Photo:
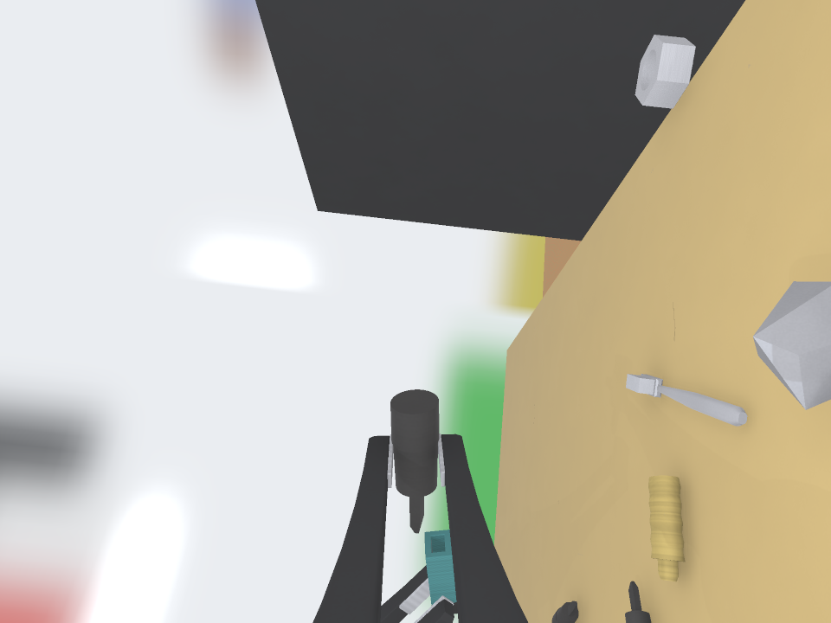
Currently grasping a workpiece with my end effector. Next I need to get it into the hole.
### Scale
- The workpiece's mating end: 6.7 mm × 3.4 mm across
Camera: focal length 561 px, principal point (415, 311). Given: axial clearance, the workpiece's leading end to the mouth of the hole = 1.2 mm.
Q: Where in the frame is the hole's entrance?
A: (437, 543)
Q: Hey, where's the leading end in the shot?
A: (417, 530)
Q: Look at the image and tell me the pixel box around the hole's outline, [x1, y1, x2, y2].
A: [430, 534, 445, 552]
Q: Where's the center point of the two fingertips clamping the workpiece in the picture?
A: (415, 440)
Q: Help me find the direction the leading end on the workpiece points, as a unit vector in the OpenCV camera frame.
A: [0.02, 0.96, 0.28]
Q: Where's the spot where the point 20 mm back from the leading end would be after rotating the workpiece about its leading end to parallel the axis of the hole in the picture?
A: (410, 478)
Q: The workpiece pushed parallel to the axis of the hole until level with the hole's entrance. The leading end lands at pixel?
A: (417, 533)
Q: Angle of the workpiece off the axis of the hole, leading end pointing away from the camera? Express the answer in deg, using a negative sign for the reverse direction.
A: -1
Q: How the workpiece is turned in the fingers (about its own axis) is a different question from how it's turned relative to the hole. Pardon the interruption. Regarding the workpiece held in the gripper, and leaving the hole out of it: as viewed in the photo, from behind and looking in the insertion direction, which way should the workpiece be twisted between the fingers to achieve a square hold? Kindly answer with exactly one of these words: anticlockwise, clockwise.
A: anticlockwise
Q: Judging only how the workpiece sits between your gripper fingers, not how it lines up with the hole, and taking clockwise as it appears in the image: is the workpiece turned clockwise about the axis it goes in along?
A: Yes
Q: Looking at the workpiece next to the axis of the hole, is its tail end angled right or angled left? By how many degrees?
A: 5° right
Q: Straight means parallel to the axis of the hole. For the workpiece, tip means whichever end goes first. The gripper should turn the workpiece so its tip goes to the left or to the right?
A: So the tip goes to the right.
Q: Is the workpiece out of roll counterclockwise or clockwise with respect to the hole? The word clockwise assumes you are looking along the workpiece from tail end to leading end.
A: Clockwise
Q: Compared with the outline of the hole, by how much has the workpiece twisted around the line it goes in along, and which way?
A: Clockwise, 12°.
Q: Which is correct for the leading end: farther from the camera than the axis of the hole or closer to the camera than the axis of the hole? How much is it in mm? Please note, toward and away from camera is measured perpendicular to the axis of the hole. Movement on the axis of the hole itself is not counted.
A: 6 mm farther
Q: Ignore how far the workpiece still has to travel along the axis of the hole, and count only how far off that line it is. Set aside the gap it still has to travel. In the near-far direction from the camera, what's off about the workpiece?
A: It's too far from the camera.
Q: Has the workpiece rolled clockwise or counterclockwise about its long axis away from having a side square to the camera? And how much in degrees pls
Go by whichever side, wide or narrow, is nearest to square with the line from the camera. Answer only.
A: 12° clockwise
